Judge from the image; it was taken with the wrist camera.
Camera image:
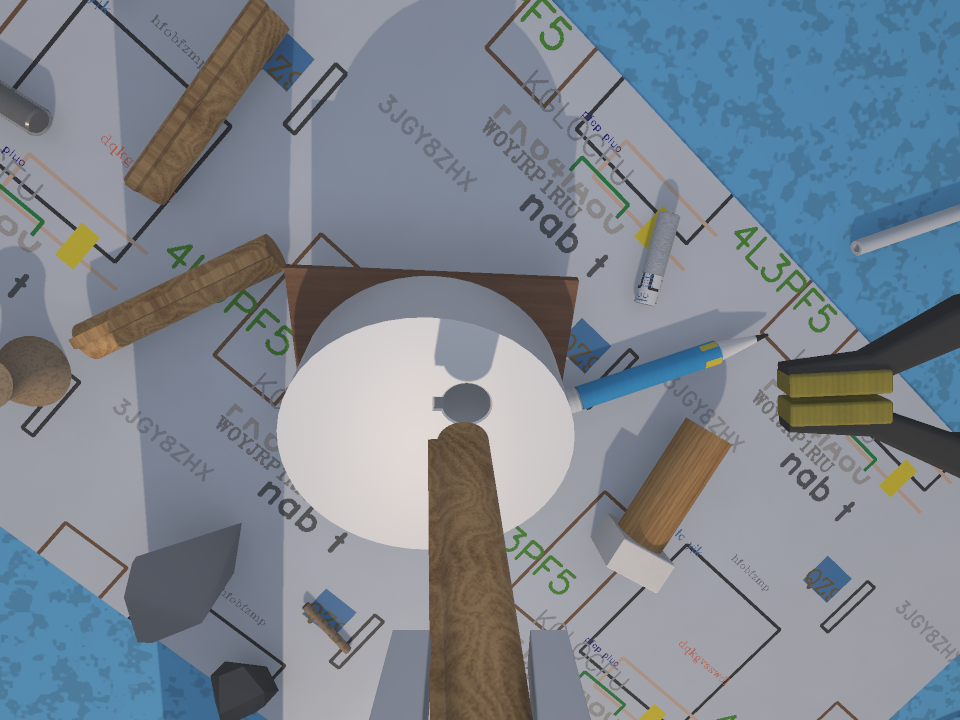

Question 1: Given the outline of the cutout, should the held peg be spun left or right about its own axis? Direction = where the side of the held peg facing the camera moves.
right
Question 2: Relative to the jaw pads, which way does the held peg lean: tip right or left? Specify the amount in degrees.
5 deg left
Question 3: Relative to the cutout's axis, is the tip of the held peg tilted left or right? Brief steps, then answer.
Tip at [462, 442]
50 mm back along its center line: [474, 564]
If it were straight, that would be at [465, 565]
The difference has a component of 9.1 px right
At about 3.81 px/mm, that's 9.1 / 3.81 = 2.4 mm
Its tail end leans asin(2.4 / 50) = 3° that way, so its tip points left
So: left
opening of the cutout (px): [466, 404]
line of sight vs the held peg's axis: 40 deg
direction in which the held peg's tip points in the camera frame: [-0.09, -0.51, 0.86]
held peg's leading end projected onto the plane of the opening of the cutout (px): [462, 402]
